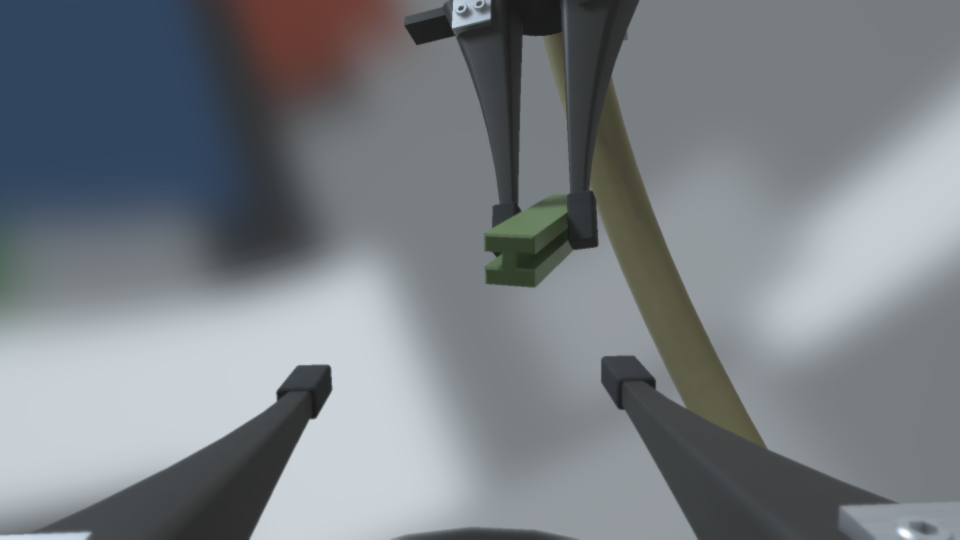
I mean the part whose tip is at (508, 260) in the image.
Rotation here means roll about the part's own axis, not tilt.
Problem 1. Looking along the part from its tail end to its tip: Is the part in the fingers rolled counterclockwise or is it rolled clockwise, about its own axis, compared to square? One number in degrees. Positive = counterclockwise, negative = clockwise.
+9
